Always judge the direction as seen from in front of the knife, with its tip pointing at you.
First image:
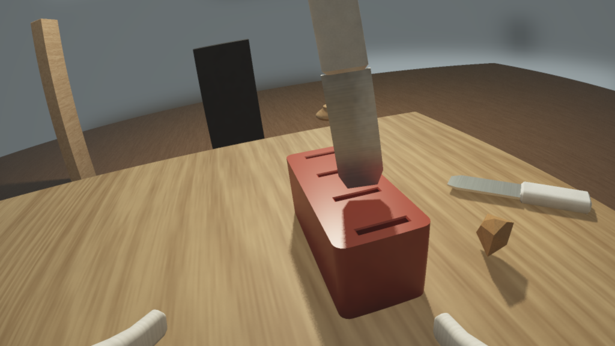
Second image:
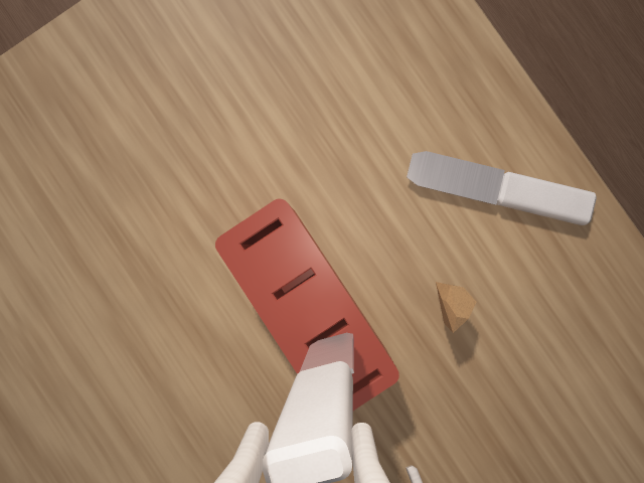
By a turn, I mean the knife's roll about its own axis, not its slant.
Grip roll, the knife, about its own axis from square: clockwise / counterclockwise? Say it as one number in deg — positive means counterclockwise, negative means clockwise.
-16.1
